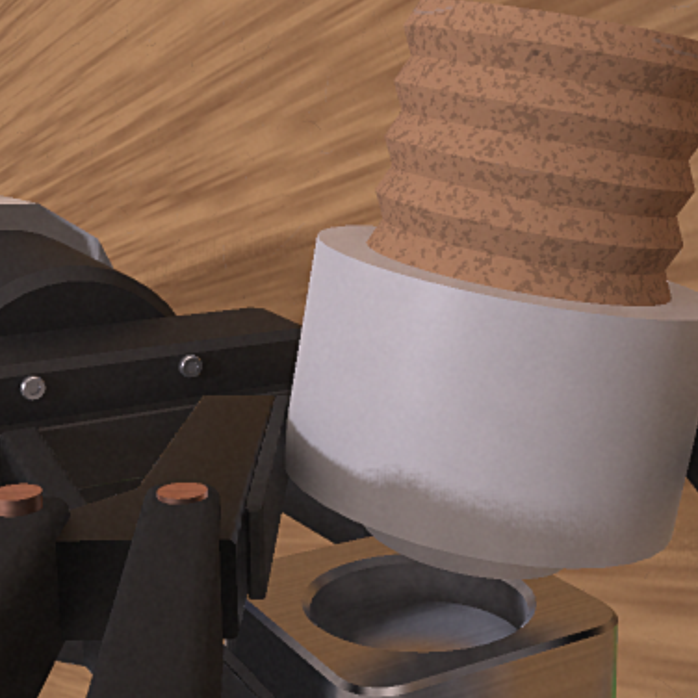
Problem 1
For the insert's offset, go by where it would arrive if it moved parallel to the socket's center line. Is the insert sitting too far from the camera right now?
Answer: No
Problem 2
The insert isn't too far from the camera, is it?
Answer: No, it isn't.
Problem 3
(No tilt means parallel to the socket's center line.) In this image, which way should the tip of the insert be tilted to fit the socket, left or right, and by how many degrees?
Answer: Right, 10 degrees
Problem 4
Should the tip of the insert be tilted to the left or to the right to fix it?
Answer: The tip should be tilted to the right.
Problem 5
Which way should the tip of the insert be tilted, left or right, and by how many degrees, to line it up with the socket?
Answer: Right, 10 degrees
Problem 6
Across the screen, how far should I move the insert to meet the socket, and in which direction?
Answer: 6 mm to the left
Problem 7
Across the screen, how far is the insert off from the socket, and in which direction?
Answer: 6 mm to the right
